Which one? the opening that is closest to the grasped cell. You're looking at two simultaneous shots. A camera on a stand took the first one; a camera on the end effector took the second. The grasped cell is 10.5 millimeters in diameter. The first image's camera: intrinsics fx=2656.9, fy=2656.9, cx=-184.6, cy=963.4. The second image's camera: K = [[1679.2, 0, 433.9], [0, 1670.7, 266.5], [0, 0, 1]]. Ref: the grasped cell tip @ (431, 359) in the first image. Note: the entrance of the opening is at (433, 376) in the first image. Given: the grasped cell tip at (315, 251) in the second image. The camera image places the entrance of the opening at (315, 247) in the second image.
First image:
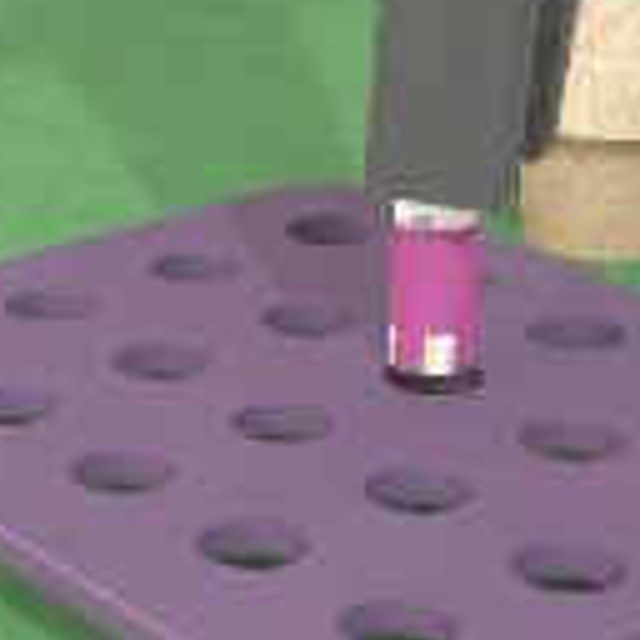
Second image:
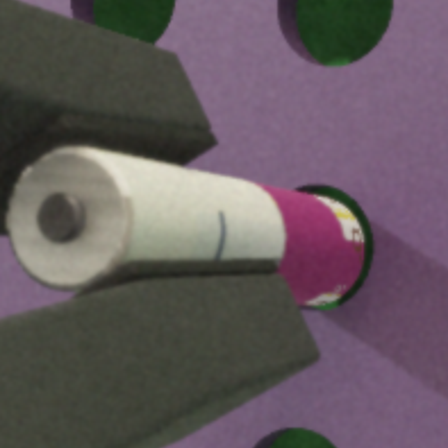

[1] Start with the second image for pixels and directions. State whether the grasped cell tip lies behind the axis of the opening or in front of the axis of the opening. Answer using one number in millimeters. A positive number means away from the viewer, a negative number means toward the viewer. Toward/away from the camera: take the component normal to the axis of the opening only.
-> -0.9
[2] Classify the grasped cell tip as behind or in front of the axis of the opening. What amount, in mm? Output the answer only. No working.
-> In front, 0.9 mm
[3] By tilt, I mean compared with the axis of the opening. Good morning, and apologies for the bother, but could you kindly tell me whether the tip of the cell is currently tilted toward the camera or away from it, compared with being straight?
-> Away
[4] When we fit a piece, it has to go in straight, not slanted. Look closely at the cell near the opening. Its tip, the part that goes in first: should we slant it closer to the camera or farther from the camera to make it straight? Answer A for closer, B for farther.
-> A
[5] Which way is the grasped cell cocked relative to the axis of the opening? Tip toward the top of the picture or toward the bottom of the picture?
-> Down
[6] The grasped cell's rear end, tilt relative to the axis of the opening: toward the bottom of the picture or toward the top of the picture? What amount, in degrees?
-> Up, 2°
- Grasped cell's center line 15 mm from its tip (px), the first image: (437, 242)
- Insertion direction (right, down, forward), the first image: [0.04, 0.82, 0.57]
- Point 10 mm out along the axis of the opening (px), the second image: (268, 245)
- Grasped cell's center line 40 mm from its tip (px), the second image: (96, 222)
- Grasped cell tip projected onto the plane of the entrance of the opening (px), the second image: (323, 251)
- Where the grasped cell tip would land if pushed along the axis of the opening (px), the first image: (430, 373)
